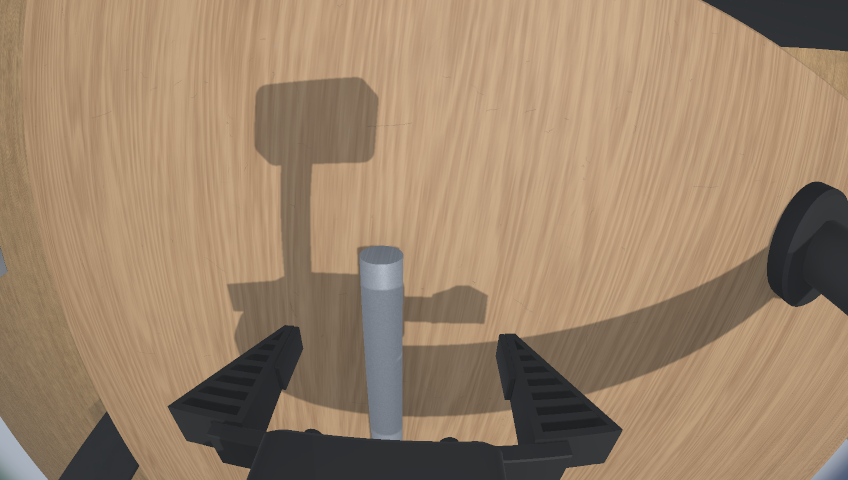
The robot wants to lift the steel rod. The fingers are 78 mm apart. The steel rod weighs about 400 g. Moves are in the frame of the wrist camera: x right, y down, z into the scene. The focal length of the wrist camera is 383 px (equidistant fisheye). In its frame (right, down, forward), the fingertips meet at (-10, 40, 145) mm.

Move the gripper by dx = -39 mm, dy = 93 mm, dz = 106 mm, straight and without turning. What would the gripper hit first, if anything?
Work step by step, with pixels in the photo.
Path of the gripper's tip: (397, 343) to (355, 425)
Height above the table: 51 mm to -9 mm
After 126 mm, a finger hits the table at (417, 426).
Answer: The table

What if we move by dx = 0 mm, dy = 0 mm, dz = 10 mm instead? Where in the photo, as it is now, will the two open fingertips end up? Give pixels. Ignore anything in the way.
(308, 331) and (492, 338)

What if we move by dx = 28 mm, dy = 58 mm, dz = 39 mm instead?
(384, 425) and (530, 424)
